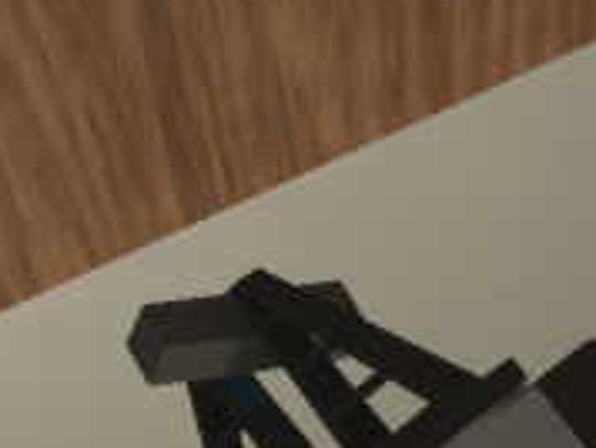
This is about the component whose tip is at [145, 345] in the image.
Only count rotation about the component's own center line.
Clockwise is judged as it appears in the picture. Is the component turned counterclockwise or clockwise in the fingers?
Counterclockwise
